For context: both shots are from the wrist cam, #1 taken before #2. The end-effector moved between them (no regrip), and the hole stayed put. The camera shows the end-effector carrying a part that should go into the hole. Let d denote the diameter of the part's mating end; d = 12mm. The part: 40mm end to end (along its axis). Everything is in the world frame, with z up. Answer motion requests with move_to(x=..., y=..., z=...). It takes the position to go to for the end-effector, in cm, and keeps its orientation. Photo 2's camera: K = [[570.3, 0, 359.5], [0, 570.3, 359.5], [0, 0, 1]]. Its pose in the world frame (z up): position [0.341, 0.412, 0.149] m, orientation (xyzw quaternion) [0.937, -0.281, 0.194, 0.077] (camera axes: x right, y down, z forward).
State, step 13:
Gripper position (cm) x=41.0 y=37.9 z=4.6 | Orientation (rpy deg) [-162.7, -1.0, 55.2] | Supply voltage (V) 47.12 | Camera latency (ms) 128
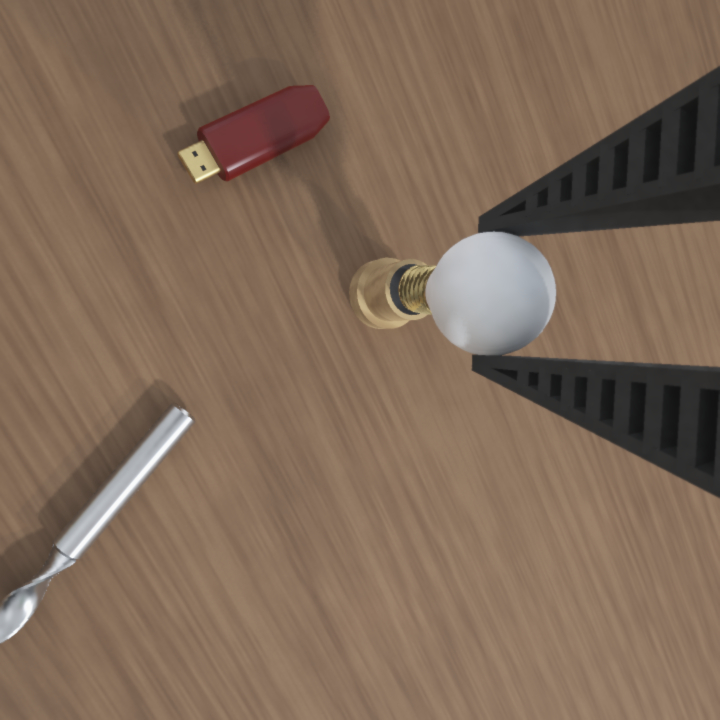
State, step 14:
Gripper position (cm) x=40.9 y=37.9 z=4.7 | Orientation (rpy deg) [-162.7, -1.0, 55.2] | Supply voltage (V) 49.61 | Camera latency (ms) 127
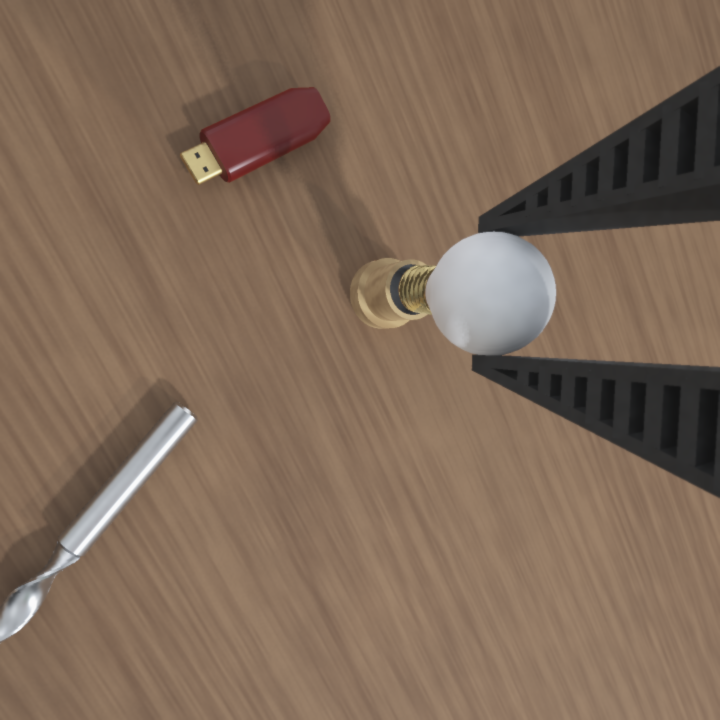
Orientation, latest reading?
[-162.7, -1.0, 55.2]

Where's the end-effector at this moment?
x=40.9 y=37.9 z=4.7

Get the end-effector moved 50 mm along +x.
move_to(x=45.9, y=37.9, z=4.7)

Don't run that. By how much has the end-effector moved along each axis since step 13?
x=-0.1 y=0.0 z=0.1
